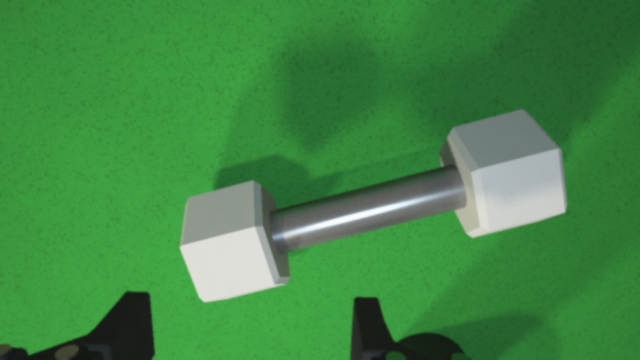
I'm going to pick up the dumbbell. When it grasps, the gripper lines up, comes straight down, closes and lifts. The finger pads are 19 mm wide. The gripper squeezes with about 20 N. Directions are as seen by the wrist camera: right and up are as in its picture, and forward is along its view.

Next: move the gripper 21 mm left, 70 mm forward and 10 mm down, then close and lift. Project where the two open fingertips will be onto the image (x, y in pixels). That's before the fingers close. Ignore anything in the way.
(170, 291) and (295, 294)

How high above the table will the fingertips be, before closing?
57 mm

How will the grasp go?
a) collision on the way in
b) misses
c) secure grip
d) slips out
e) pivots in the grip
b

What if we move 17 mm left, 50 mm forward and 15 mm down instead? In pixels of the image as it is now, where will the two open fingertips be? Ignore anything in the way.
(163, 317) and (303, 320)

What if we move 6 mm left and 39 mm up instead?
(133, 194) and (331, 199)
